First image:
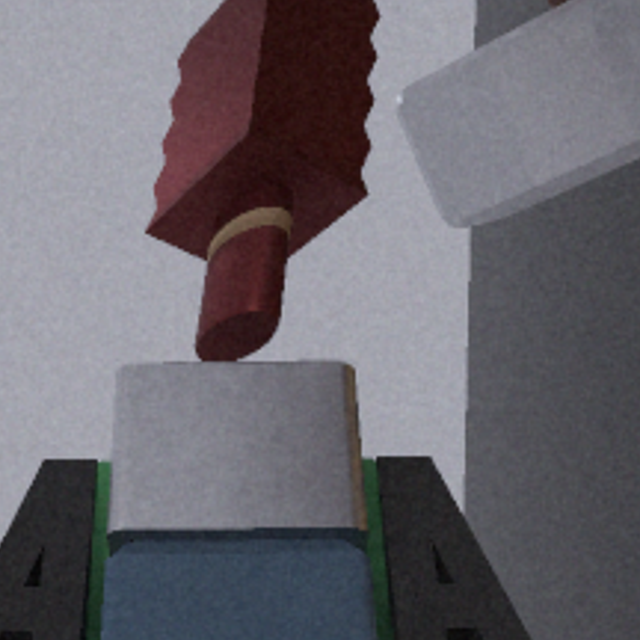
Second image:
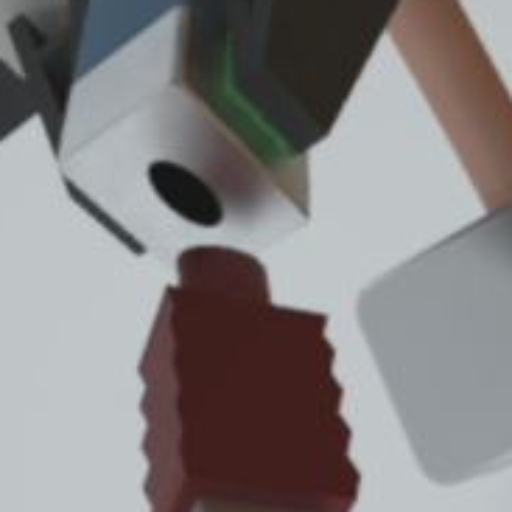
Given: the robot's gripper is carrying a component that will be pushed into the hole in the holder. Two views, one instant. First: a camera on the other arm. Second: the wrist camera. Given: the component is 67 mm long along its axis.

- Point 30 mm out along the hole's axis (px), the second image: (164, 431)
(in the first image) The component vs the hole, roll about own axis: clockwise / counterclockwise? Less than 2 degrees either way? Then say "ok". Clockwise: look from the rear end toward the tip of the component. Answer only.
Counterclockwise
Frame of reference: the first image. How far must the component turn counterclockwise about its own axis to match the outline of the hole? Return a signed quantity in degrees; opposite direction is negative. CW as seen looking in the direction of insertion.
-33
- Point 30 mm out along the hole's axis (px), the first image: (232, 138)
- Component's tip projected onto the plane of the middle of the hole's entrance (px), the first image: (236, 395)
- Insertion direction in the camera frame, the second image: [0.02, -0.79, 0.61]
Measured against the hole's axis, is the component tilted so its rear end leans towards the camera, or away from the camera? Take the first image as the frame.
Towards
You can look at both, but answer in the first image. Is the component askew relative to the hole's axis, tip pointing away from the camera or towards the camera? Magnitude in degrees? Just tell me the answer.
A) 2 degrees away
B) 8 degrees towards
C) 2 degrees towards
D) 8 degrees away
A
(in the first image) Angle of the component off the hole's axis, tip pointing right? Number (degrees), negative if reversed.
-7
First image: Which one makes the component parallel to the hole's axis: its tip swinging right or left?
Right
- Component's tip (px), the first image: (235, 338)
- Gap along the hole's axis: 5 mm
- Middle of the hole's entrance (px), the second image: (185, 194)
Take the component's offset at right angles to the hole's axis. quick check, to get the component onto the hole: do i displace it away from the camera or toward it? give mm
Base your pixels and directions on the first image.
away from the camera, 6 mm
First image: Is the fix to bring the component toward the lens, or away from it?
Away from the lens, 6 mm.
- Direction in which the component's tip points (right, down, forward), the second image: [-0.11, -0.76, 0.64]
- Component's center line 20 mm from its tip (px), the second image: (239, 411)
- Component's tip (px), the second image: (221, 263)
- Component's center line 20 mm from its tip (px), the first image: (263, 130)
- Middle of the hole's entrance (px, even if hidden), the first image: (236, 437)
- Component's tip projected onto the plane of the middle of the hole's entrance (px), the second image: (223, 230)
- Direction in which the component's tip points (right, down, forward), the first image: [-0.12, 0.81, -0.57]
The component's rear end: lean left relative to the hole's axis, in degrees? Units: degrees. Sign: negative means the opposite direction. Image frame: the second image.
-7
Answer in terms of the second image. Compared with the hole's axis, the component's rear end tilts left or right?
Right
